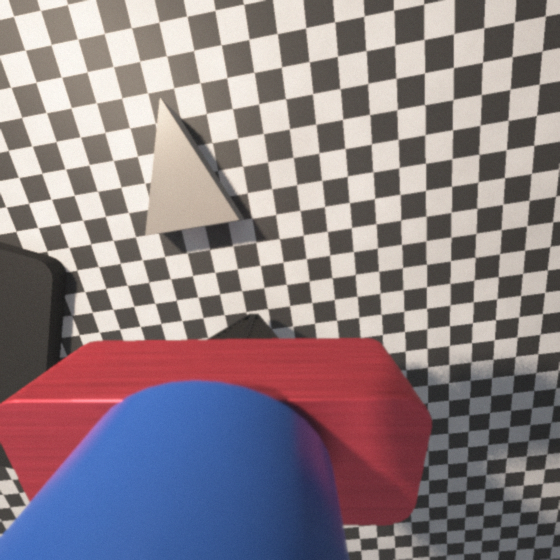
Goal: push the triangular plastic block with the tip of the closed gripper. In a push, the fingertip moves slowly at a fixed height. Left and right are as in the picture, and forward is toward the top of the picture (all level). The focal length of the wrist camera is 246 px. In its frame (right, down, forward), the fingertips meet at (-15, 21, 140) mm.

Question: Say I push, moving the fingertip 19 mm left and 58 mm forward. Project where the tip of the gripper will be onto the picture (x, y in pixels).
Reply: (214, 211)

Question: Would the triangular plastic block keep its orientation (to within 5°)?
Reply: No
